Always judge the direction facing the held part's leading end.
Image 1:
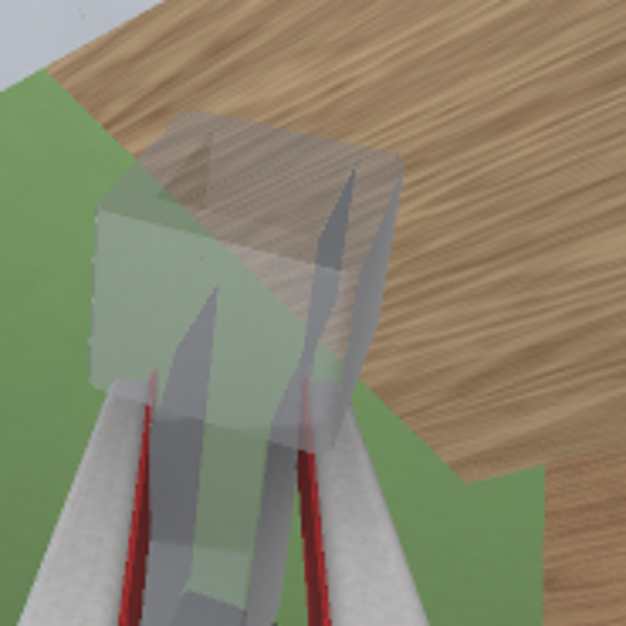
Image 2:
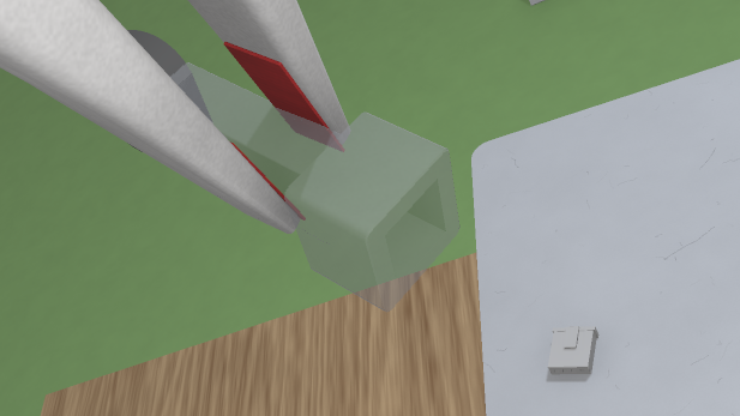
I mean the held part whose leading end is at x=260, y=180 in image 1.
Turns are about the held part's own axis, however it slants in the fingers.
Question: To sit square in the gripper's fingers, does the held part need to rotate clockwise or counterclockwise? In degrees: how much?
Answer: 18.1° counterclockwise
